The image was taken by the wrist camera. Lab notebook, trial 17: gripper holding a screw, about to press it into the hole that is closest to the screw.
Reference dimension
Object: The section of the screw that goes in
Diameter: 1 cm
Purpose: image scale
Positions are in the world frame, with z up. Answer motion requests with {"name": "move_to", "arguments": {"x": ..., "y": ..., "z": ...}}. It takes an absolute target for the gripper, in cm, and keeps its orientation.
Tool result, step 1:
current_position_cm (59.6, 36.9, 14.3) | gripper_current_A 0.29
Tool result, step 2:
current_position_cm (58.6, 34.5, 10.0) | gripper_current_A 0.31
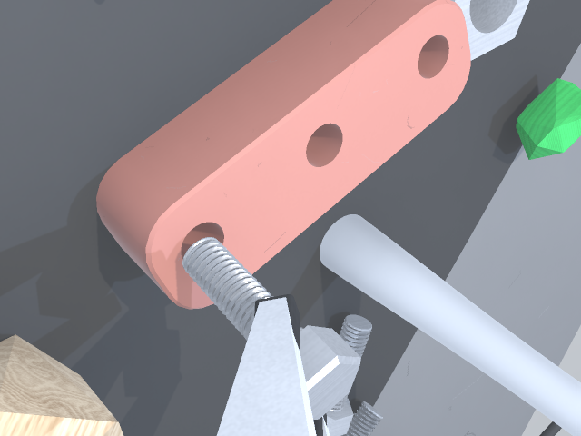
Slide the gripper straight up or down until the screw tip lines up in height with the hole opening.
{"name": "move_to", "arguments": {"x": 58.6, "y": 34.5, "z": 9.7}}

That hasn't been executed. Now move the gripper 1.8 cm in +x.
{"name": "move_to", "arguments": {"x": 60.4, "y": 34.5, "z": 10.0}}
